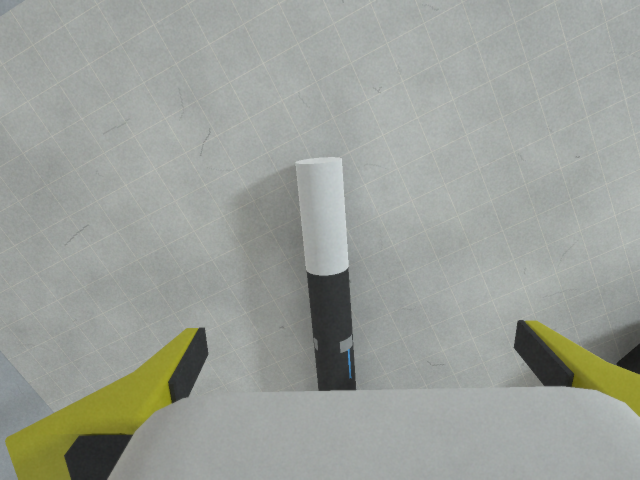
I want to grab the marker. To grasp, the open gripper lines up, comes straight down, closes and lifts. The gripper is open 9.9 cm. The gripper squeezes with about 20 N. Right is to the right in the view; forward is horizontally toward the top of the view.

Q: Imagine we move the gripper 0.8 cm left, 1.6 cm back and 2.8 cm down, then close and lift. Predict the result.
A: It's held firmly, and lifts cleanly.

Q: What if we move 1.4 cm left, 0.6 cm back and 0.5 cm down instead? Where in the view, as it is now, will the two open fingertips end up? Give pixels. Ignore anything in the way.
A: [171, 347] and [464, 341]

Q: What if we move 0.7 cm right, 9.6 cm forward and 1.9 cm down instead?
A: [221, 22] and [559, 10]

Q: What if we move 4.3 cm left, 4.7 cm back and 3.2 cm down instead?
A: [139, 393] and [364, 388]

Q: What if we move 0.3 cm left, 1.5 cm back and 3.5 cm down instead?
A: [227, 324] and [464, 319]

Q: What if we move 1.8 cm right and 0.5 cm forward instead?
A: [262, 326] and [574, 319]

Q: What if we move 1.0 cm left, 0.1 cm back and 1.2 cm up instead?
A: [163, 365] and [499, 358]
